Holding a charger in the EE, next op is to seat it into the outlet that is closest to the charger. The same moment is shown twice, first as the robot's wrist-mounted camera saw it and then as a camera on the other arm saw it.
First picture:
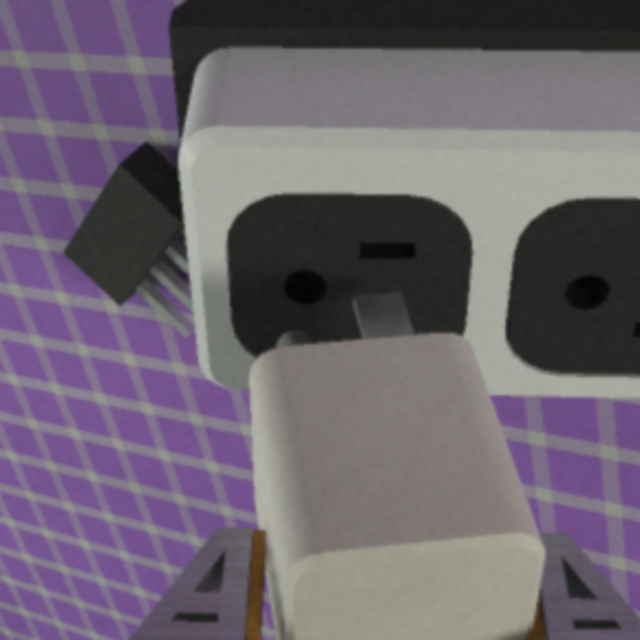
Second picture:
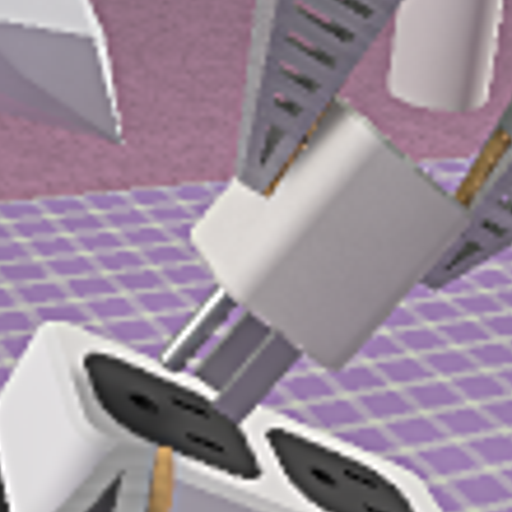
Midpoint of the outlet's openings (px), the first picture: (348, 288)
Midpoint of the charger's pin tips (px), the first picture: (337, 338)
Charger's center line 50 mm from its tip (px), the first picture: (407, 623)
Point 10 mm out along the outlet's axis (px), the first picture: (346, 336)
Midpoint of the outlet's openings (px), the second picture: (173, 414)
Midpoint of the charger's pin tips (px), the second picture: (192, 384)
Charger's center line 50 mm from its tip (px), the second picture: (386, 158)
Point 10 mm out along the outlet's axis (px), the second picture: (202, 368)
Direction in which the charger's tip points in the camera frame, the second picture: [-0.66, 0.74, 0.14]
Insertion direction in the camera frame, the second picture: [-0.53, 0.80, 0.27]
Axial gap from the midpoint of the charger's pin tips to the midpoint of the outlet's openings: 7.5 mm
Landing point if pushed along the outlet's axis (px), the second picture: (170, 419)
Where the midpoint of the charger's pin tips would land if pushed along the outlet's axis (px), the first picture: (339, 303)
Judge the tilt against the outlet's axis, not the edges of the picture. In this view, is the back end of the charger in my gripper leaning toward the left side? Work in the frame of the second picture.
No
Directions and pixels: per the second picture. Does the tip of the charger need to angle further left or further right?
Further right
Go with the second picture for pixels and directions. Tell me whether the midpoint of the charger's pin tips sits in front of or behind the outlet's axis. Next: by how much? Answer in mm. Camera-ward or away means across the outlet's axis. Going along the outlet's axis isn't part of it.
In front, 2.9 mm
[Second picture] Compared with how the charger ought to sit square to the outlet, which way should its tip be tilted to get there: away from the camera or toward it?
Away from the camera
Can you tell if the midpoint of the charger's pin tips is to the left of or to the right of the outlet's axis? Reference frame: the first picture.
Left
